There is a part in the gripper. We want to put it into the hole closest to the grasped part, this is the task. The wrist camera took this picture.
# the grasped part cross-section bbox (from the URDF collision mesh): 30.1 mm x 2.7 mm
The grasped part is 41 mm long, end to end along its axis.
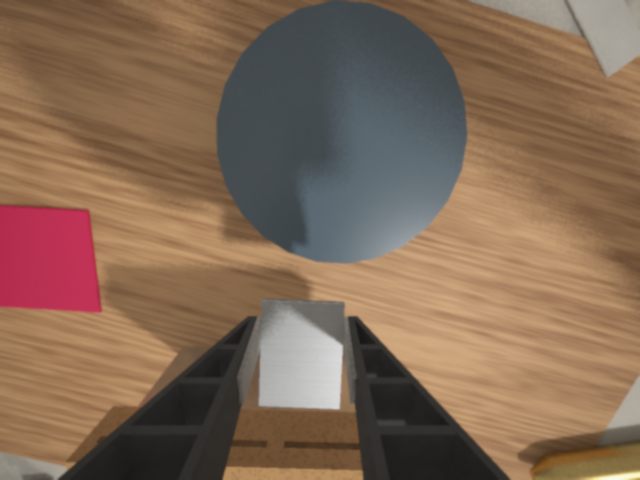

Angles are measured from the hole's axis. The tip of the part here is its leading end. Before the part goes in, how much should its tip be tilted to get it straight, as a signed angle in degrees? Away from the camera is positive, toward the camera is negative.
+8°
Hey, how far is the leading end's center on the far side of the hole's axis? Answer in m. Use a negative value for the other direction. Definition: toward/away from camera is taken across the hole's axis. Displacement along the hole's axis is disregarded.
-0.0003
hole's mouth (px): [322, 445]
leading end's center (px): [299, 405]
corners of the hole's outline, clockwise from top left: [284, 441], [360, 443], [361, 449], [283, 447]
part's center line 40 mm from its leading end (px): [303, 302]
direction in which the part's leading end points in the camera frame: [-0.04, 0.99, 0.10]
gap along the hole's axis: 0.0190 m
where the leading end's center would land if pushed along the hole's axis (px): [299, 446]
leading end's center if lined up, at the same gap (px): [322, 405]
